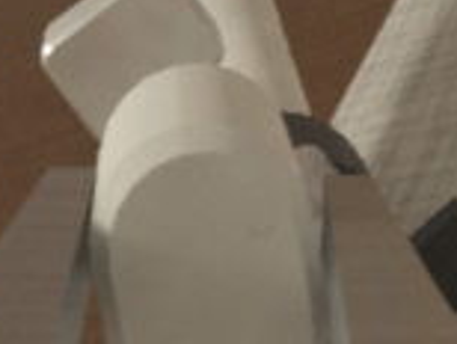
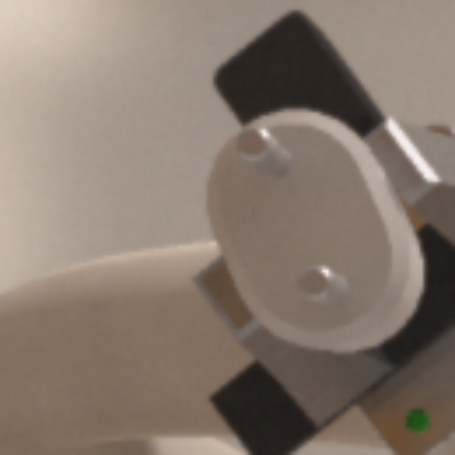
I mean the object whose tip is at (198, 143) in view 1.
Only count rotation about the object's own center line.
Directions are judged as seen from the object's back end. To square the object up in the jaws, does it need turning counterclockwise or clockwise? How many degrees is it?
14 degrees clockwise

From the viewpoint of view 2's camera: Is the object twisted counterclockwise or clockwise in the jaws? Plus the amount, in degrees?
14 degrees clockwise

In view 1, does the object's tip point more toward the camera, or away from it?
Away

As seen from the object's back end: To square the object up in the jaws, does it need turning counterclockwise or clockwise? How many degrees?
14 degrees clockwise

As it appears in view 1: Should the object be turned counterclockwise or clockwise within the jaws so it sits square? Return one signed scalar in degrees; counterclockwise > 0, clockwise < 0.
-14
